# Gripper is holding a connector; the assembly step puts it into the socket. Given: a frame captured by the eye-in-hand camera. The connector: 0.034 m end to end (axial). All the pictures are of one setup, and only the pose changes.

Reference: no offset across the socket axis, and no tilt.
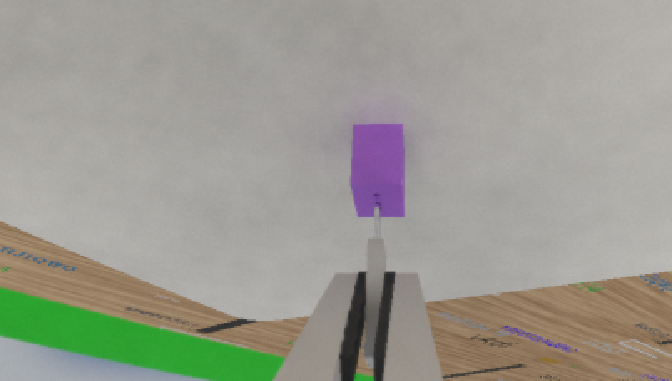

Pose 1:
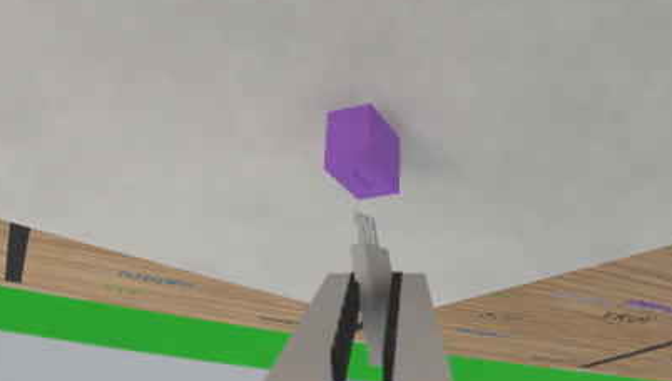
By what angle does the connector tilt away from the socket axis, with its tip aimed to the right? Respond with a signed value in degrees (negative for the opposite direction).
-11
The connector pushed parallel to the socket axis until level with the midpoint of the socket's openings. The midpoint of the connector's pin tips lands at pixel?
[365, 172]

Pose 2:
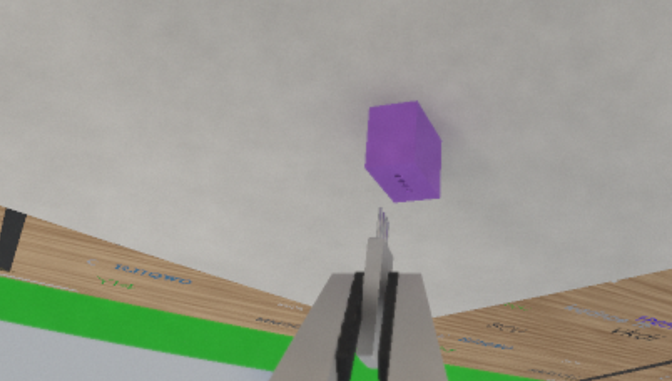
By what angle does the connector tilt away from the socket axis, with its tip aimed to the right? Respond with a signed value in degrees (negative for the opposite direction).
2
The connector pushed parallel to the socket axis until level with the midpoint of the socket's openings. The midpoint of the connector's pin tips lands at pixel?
[385, 197]

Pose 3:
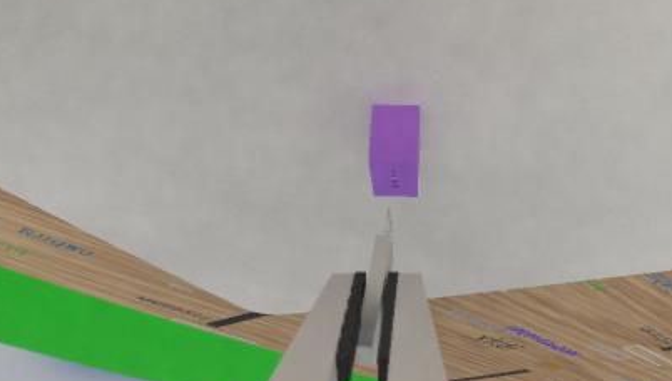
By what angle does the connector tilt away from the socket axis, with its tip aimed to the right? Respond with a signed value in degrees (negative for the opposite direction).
7
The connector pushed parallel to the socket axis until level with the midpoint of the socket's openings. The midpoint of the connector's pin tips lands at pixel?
[392, 175]

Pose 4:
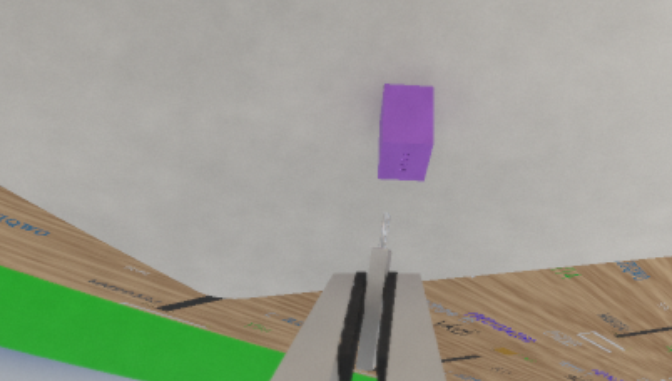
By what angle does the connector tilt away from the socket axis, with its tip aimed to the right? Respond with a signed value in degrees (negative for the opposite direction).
7
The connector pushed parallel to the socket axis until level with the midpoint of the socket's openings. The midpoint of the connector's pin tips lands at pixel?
[388, 160]

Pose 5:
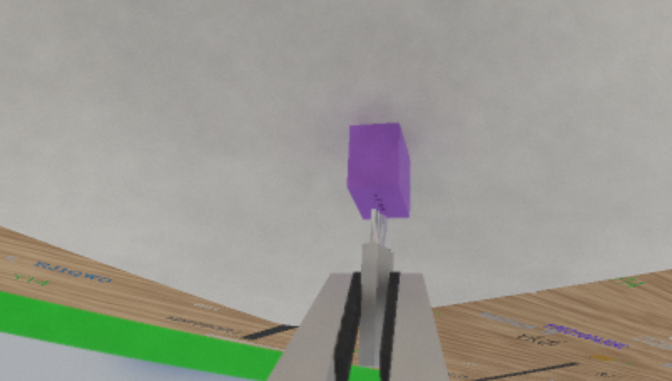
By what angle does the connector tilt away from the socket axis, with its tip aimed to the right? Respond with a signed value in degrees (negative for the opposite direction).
0
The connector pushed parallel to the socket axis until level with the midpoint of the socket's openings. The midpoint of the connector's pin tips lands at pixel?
[379, 202]

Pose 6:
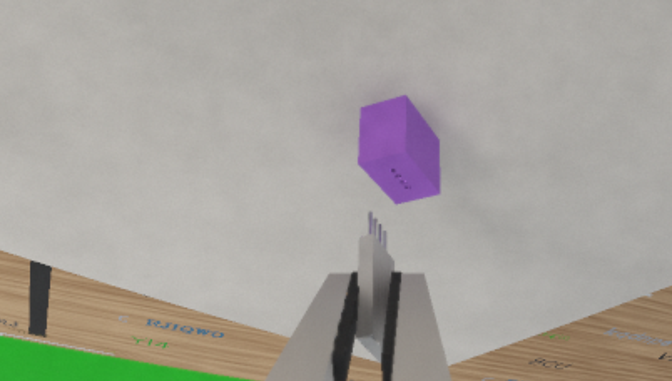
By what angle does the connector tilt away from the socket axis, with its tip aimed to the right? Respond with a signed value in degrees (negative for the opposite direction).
0
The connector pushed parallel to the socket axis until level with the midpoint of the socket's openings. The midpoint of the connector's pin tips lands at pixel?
[377, 211]

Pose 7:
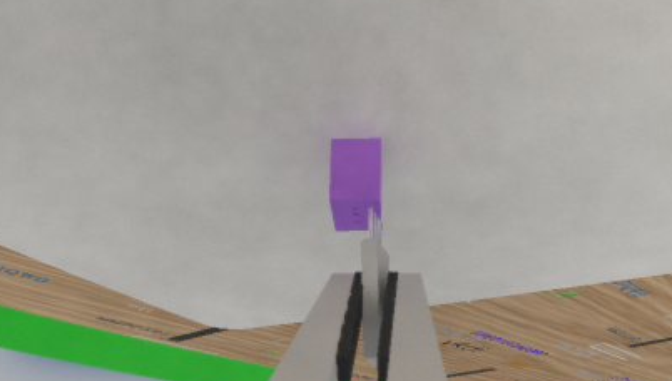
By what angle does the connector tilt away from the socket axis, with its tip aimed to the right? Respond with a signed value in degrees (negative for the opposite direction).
-1
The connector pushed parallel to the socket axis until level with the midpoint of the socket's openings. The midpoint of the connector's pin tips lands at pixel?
[374, 213]
